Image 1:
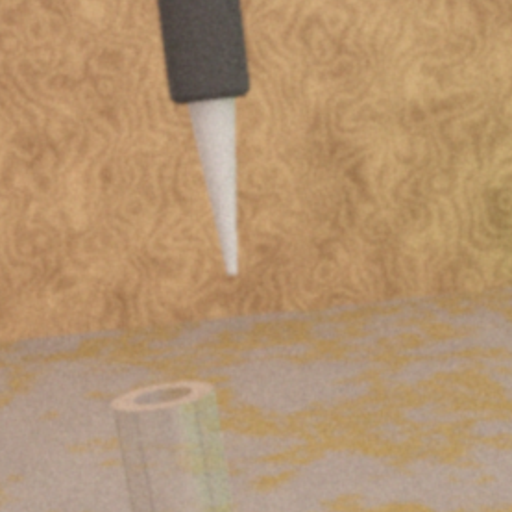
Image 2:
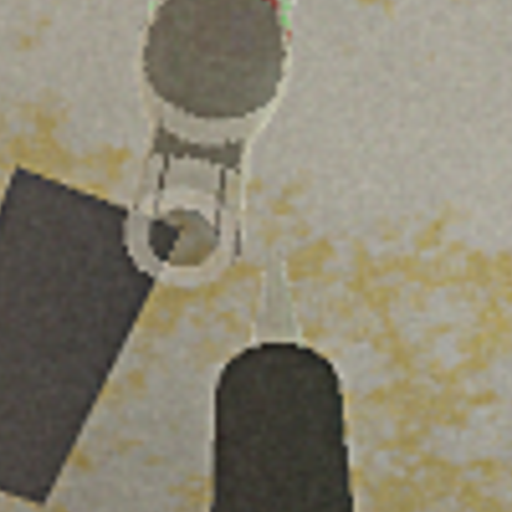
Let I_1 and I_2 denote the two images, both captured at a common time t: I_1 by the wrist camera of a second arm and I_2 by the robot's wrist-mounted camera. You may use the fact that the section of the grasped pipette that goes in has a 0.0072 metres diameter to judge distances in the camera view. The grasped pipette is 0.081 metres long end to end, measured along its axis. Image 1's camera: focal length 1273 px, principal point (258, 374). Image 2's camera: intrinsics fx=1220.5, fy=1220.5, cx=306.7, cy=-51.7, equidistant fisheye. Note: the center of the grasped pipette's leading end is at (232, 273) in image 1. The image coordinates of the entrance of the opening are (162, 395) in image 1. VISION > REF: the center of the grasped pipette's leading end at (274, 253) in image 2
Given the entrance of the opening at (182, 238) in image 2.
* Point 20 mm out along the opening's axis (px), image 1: (139, 268)
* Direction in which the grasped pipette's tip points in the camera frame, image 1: [0.12, 0.97, 0.20]
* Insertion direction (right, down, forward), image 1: [0.16, 0.96, 0.22]
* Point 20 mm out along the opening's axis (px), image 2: (167, 324)
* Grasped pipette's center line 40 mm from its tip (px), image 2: (280, 472)
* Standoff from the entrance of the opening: 16 mm
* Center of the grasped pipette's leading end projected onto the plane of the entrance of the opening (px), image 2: (277, 187)
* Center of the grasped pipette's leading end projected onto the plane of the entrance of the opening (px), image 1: (248, 371)
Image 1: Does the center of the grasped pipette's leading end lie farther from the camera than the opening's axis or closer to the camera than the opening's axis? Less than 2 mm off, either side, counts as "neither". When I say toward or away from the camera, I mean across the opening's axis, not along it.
Farther
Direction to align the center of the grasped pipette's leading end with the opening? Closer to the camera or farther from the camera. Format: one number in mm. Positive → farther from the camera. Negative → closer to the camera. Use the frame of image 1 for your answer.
-6
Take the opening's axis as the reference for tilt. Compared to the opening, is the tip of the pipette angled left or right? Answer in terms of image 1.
Left.
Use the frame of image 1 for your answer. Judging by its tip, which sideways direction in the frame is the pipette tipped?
Left
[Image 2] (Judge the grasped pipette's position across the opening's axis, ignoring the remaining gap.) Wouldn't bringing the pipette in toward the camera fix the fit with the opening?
No
